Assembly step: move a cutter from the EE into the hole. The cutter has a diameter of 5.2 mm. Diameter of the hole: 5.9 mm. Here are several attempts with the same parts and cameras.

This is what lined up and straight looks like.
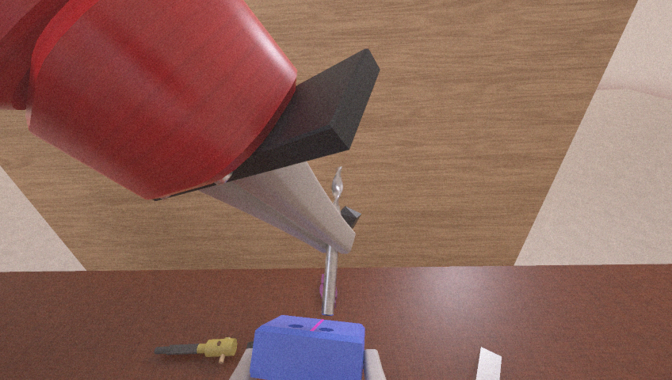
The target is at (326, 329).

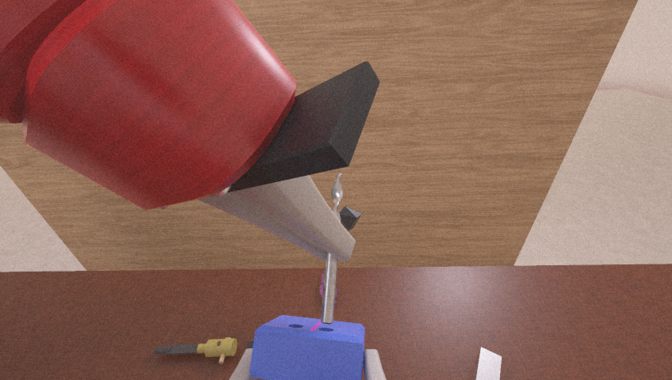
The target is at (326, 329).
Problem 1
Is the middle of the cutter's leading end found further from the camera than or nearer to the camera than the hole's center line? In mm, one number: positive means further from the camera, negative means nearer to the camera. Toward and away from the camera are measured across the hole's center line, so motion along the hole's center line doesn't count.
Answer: 0.2
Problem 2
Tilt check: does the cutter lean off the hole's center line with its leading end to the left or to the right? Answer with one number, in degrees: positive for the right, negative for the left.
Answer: 0
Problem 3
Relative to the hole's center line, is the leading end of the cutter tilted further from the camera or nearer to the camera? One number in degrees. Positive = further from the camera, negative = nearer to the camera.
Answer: 0

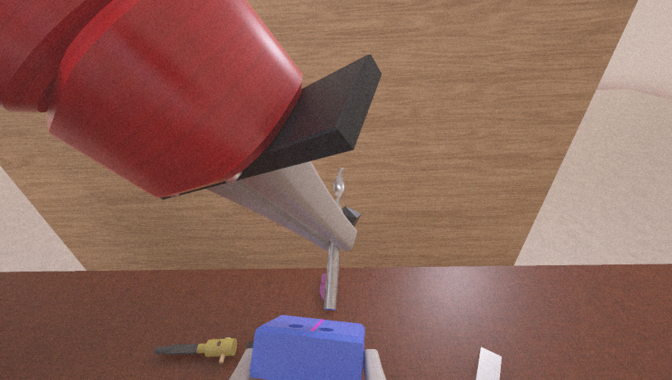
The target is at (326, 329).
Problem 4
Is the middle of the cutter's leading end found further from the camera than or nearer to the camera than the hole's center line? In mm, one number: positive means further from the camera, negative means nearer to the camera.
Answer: 1.0
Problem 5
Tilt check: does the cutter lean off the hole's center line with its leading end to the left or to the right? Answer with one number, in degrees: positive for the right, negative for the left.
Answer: 0
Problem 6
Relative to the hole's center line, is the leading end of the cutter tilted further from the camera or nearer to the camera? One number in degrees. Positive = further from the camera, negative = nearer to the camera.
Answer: -4

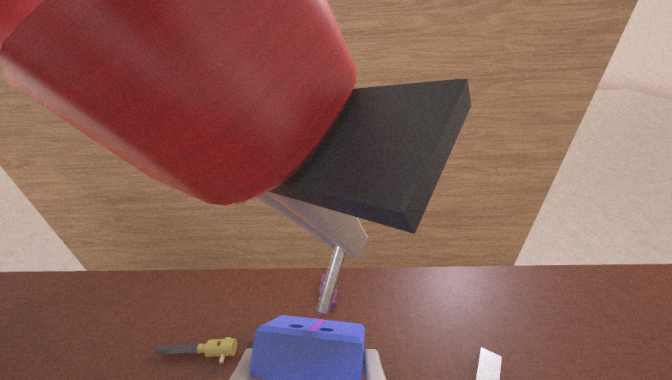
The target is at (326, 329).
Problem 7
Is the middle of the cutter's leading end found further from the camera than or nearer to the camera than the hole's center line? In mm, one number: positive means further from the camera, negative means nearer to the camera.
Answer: -2.1
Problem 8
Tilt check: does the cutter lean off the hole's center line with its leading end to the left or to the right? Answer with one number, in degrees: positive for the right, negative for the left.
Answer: -12
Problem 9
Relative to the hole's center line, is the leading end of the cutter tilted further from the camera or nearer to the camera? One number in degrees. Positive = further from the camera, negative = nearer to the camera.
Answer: 11

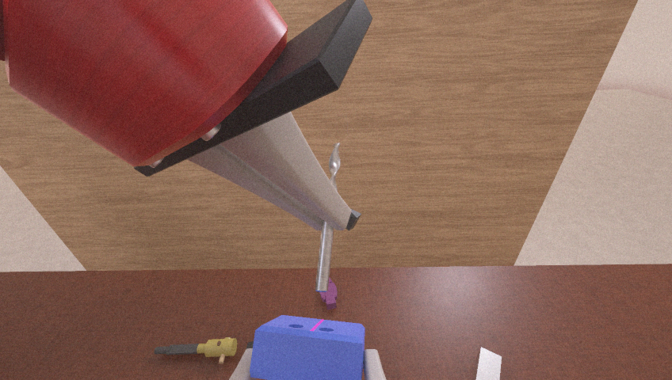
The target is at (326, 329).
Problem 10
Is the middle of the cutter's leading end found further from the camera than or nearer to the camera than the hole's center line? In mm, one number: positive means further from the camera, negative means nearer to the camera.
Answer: -3.1
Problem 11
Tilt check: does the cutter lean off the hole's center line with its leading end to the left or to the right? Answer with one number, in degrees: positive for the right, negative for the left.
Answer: -1
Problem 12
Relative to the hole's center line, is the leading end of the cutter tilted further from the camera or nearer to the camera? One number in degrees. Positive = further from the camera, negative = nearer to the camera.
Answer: 3

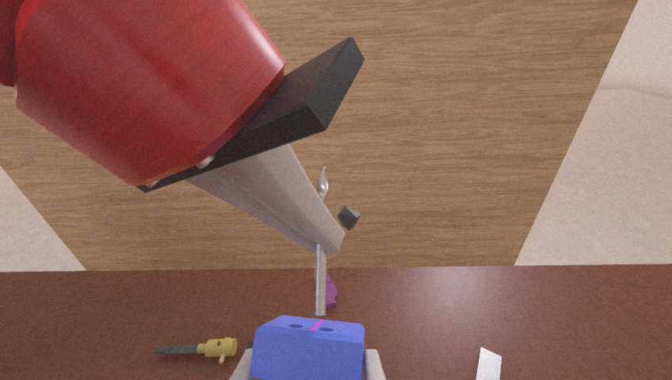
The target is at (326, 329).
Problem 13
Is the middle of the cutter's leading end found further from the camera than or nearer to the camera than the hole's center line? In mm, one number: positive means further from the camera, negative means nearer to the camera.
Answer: -2.7
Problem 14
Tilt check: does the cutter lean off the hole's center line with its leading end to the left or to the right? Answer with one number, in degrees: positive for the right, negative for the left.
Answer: 4
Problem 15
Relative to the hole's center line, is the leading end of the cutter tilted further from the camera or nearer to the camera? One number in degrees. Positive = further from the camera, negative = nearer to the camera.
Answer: -3

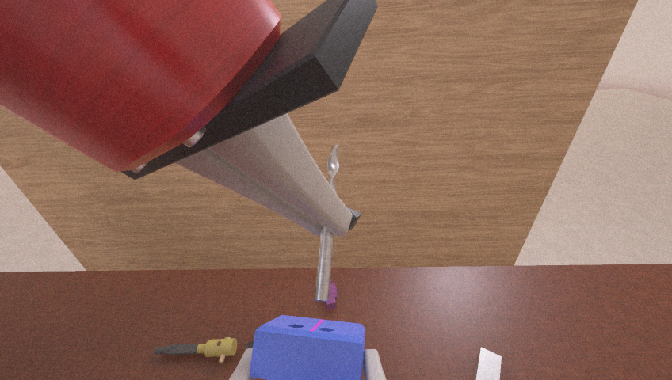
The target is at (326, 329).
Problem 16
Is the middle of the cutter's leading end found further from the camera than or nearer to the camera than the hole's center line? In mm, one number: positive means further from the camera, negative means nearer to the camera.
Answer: -10.8
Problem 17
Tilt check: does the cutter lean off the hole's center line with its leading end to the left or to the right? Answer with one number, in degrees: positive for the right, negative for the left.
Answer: 0
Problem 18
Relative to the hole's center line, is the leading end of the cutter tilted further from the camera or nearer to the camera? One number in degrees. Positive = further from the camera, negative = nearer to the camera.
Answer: -2

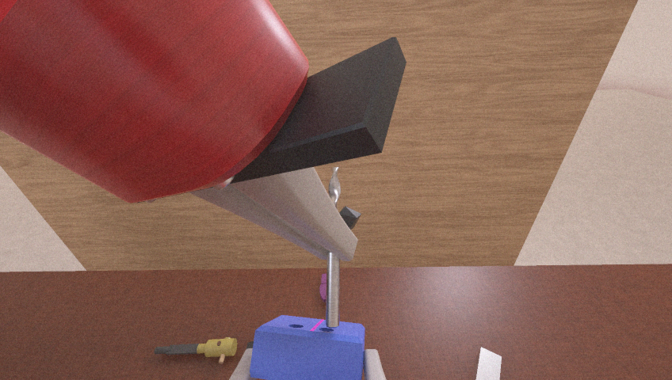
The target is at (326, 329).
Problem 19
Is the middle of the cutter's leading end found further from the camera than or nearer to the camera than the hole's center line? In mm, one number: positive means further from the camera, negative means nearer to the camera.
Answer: -4.1
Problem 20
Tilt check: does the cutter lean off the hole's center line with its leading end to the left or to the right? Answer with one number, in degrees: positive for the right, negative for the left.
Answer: 4
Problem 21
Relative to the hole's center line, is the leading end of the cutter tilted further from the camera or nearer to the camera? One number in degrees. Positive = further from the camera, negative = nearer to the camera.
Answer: 5
